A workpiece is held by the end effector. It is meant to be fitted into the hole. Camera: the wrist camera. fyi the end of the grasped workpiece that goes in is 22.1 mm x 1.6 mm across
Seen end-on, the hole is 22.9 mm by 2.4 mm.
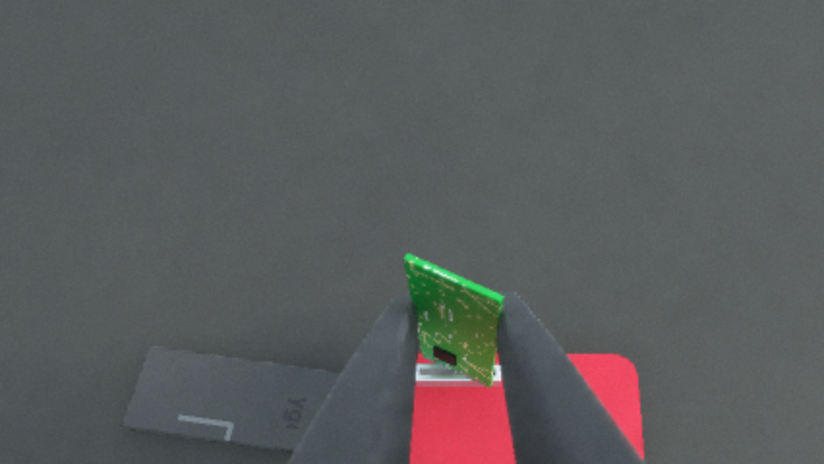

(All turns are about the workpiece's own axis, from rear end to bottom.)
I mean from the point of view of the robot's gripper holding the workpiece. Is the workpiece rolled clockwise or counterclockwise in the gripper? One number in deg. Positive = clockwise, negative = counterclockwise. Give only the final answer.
+29

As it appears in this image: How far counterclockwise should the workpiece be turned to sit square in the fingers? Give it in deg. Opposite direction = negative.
+29
